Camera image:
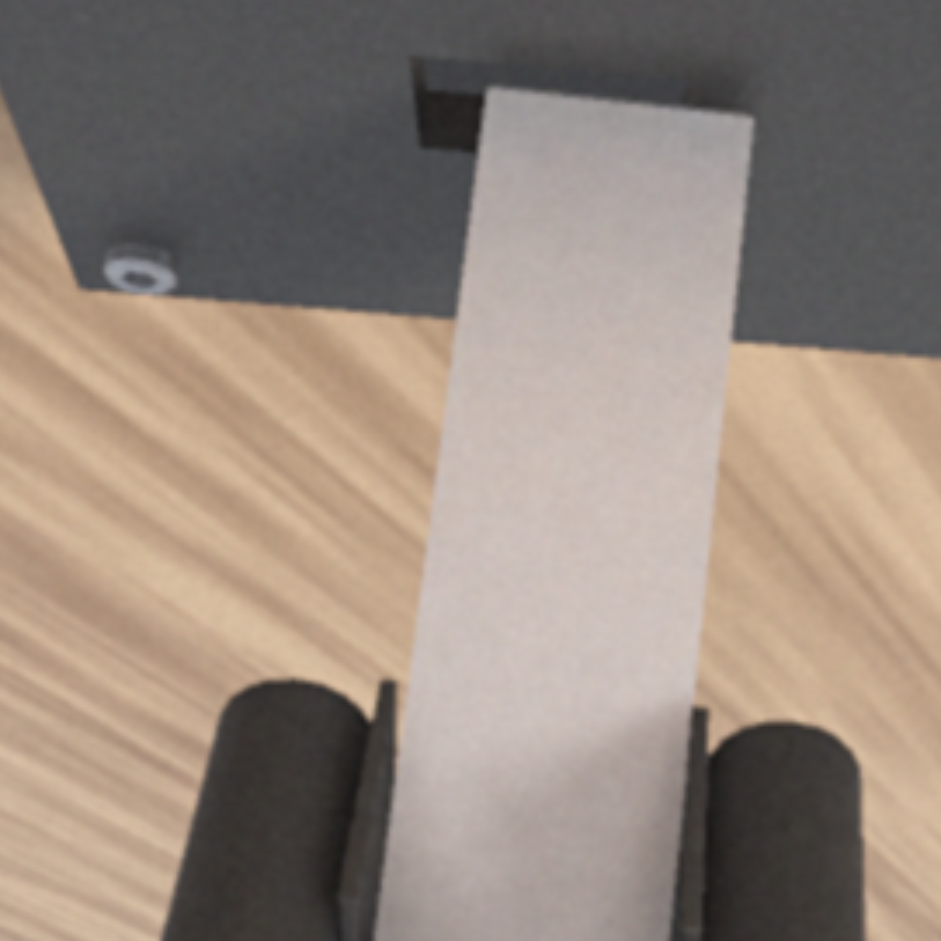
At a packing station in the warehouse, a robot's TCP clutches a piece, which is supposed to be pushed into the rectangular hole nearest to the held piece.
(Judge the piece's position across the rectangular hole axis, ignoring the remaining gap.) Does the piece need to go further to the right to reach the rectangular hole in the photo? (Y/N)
N
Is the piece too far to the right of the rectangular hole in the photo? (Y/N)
Y
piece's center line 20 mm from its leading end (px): [583, 437]
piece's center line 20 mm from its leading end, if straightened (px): [592, 426]
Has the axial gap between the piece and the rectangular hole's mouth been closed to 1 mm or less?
yes
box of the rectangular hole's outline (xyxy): [408, 55, 684, 169]
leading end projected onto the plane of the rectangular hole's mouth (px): [620, 120]
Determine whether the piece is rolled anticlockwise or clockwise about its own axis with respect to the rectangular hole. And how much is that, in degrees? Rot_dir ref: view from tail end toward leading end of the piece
1.1° clockwise
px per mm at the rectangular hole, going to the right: 16.2
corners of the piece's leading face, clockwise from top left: [498, 84], [744, 112], [734, 175], [501, 149]
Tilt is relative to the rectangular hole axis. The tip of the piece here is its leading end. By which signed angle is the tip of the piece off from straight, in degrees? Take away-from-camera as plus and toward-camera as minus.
-5.6°
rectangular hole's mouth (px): [547, 114]
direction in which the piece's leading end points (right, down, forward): [0.10, -0.96, 0.26]
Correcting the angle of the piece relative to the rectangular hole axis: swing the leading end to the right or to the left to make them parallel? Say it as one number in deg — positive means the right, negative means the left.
-1.2
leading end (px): [619, 131]
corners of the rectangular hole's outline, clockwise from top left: [408, 55], [684, 78], [678, 169], [419, 148]
